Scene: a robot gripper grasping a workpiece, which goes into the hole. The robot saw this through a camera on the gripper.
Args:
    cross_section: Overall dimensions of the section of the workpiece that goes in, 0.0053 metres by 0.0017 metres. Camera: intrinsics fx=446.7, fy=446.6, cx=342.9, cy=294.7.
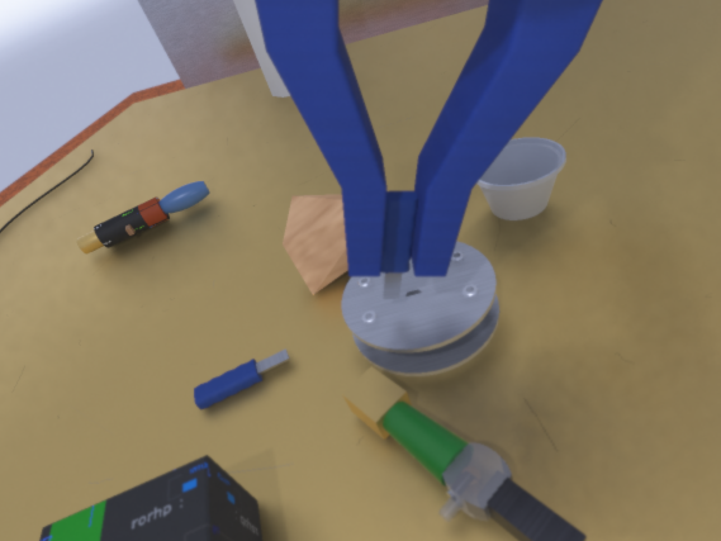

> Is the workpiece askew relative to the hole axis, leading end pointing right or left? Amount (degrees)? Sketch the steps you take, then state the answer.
Leading end at (390, 297)
30 mm back along its center line: (398, 219)
If it were straight, that would be at (365, 224)
The difference has a component of 32.8 px right
At about 3.55 px/mm, that's 32.8 / 3.55 = 9.2 mm
Its back end leans asin(9.2 / 30) = 18° that way, so its leading end points left
=> left, 18°
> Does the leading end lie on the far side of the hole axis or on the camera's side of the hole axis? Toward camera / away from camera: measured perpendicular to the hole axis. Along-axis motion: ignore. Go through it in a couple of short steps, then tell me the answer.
Leading end at (390, 297), hole at (413, 292)
Gap along the axis ≈ 7.2 mm
Pushed straight in, it lands at (395, 311)
Its miss has a component of 12.9 px towards the camera
Scale that way ≈ 2.03 px/mm
Offset = 12.9 / 2.03 = 6.4 mm
=> camera's side
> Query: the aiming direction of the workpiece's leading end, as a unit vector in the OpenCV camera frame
[0.00, 0.73, 0.68]
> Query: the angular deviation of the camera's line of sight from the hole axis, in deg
47°
